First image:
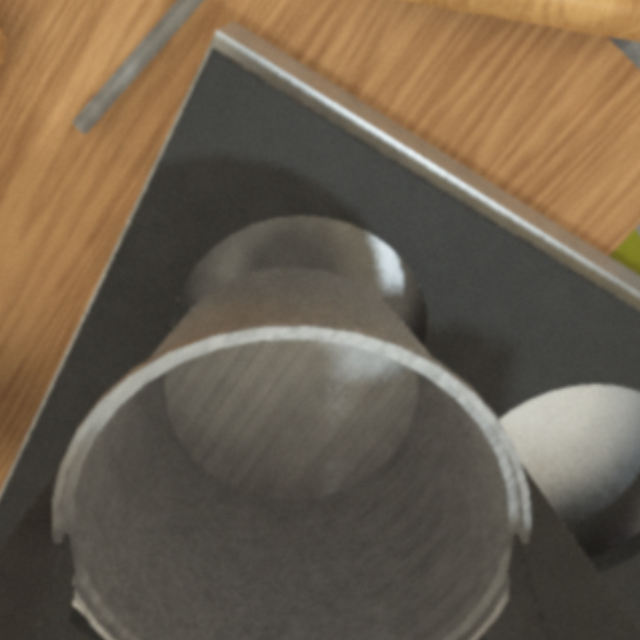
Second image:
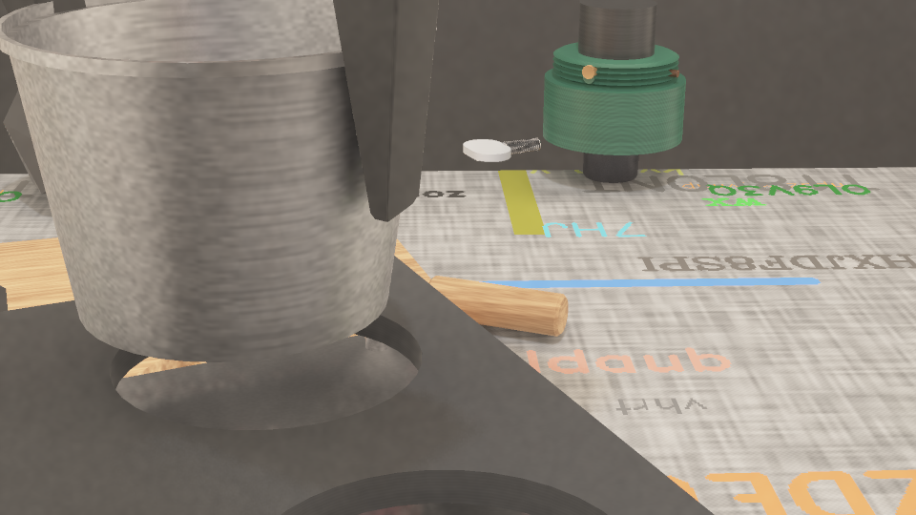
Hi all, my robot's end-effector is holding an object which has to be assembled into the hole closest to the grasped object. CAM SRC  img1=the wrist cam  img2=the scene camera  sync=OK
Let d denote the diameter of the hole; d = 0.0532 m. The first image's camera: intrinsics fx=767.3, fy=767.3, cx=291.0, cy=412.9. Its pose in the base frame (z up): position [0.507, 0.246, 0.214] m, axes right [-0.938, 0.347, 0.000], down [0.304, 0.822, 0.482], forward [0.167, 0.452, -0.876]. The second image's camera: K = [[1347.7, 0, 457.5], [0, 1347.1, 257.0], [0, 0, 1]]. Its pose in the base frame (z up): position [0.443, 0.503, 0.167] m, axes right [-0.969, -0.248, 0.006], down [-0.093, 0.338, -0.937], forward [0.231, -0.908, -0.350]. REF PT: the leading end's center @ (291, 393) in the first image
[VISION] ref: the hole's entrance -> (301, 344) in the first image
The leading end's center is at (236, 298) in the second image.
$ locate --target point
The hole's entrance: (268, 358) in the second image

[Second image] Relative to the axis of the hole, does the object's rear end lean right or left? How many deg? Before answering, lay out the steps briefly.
Leading end at (236, 298)
30 mm back along its center line: (226, 123)
If it were straight, that would be at (226, 123)
The difference has a component of 0.0 px left
At about 6.36 px/mm, that's 0.0 / 6.36 = 0.0 mm
Its rear end leans asin(0.0 / 30) = 0° that way
=> 0°

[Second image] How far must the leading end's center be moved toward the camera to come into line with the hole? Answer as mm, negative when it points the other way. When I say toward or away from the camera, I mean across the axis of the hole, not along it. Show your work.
The second image: leading end at (236, 298), hole at (268, 358)
The first image: leading end at (291, 393), hole at (301, 344)
Let g be the gap along the axis, d the offset away from the second image's camera, and s the offset to the right in the second image
s ≈ -4.9 mm
In the second image it looks 10.3 mm out along the axis: 0.91 g + 0.42 d = 10.3
In the first image it looks 9.4 mm out along the axis: 0.4 g - 0.68 d - 0.62 s = 9.4
Solving: g = 12.3 mm, d = -2.1 mm
=> -2.1

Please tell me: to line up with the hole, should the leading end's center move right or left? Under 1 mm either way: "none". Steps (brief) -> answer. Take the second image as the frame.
Leading end at (236, 298), hole at (268, 358)
Gap along the axis ≈ 12.3 mm
Pushed straight in, it lands at (239, 365)
Its miss has a component of 28.7 px left
Scale that way ≈ 5.9 px/mm
Offset = 28.7 / 5.9 = 4.9 mm
=> right
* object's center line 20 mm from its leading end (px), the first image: (291, 447)
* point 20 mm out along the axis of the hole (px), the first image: (302, 388)
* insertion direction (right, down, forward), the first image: [0.00, -0.48, 0.88]
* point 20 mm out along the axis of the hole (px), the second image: (263, 249)
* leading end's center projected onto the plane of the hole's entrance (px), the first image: (291, 366)

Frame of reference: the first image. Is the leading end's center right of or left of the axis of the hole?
left

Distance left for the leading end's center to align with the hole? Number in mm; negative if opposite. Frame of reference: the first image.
-2.1

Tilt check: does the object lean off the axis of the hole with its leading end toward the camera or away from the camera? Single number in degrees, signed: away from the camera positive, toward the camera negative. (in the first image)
0
